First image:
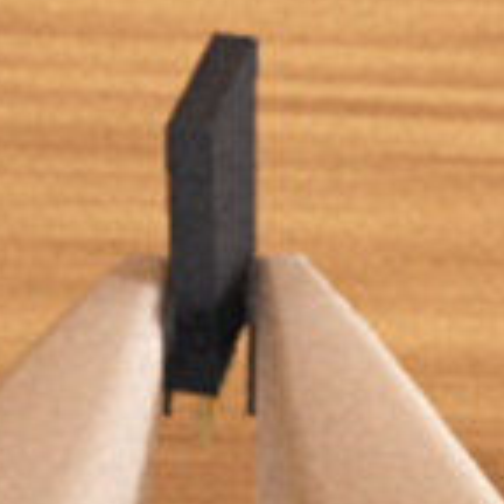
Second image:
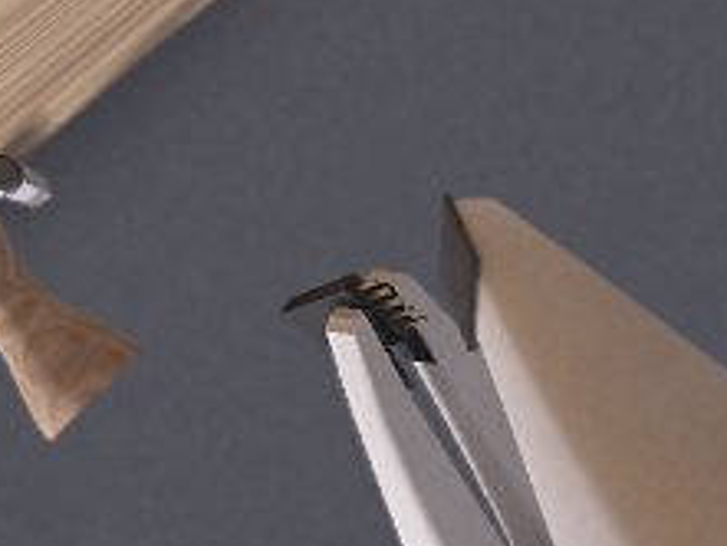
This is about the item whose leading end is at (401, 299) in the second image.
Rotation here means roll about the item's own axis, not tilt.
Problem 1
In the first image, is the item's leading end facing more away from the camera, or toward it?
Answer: away

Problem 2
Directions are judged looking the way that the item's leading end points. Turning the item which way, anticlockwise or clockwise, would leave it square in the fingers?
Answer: anticlockwise

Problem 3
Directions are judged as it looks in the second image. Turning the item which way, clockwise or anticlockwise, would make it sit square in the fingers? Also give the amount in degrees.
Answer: 13 degrees clockwise

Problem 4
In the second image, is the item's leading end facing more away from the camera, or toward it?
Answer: toward
